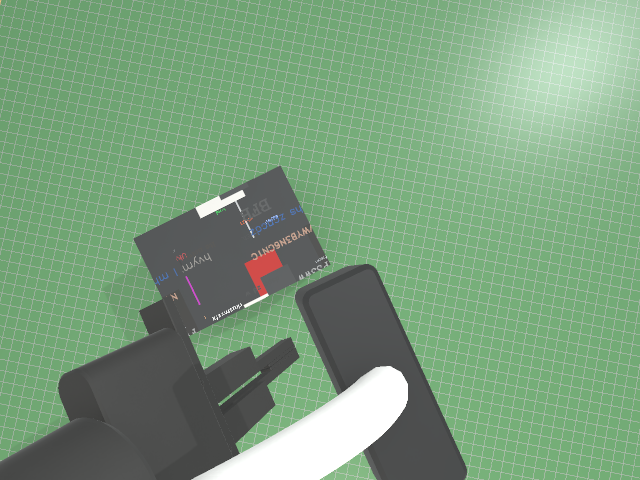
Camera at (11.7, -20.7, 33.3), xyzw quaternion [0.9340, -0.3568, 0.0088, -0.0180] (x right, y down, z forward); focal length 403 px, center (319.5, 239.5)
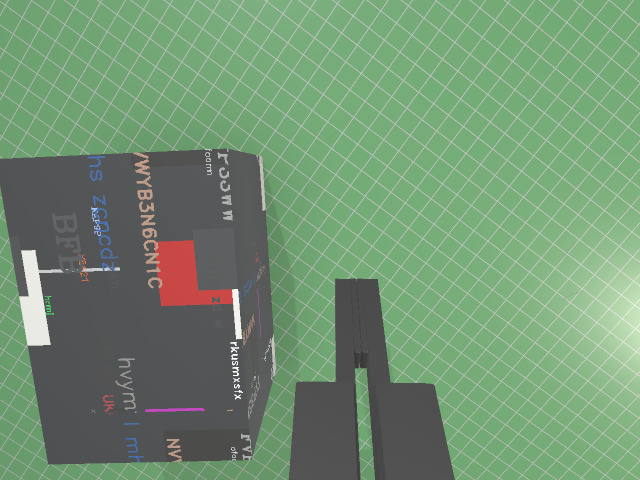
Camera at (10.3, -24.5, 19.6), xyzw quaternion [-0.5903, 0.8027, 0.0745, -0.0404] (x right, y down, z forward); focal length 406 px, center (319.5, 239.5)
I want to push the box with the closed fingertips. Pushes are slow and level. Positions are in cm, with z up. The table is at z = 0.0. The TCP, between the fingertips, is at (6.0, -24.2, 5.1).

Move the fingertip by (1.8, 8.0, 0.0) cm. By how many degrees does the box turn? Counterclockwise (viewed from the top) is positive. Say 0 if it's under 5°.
0

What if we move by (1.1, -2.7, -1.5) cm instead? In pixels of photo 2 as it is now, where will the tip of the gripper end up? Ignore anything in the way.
(409, 230)

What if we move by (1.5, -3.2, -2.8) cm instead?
(414, 214)
